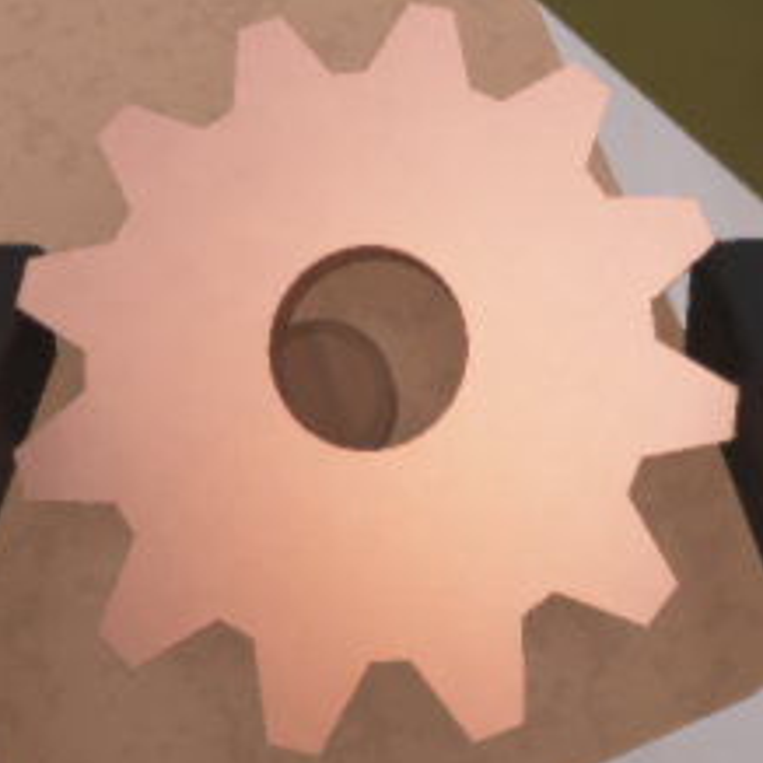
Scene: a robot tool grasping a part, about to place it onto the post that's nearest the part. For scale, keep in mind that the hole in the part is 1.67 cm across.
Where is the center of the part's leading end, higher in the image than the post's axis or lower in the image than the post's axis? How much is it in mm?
3.1 mm higher
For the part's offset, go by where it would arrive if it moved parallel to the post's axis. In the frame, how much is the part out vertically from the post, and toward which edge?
3.1 mm, toward the top edge
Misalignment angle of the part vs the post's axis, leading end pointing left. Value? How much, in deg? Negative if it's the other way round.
-3
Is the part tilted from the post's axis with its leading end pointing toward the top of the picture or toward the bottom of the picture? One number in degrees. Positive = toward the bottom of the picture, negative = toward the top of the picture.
0
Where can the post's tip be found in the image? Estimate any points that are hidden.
(319, 393)
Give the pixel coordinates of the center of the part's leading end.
(375, 355)
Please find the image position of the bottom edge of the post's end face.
(318, 454)
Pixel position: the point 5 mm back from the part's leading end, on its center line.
(371, 349)
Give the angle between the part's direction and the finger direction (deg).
39
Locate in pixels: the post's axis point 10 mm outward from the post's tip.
(311, 384)
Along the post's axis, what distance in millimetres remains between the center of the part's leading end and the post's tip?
Can't tell exactly when looking along the axis: probably 0 to 6 mm. A look from the side would settle it.
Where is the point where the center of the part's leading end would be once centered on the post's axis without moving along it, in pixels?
(318, 392)
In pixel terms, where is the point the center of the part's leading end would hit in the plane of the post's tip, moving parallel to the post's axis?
(376, 357)
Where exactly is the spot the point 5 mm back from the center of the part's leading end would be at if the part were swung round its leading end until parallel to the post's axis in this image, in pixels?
(373, 349)
